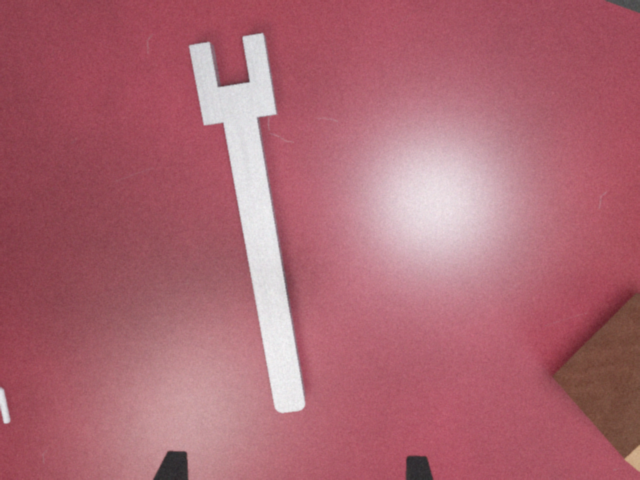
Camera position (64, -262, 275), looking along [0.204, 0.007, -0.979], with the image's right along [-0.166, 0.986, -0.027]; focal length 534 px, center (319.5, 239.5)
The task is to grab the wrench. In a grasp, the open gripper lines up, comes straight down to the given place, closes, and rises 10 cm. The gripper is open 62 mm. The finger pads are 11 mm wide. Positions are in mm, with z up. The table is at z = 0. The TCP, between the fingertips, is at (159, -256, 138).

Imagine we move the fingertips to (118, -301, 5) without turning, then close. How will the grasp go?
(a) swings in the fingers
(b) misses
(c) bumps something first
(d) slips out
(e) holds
e

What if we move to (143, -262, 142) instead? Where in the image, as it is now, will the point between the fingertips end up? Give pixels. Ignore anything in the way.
(283, 421)

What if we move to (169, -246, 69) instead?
(328, 388)

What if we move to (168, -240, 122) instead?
(346, 467)
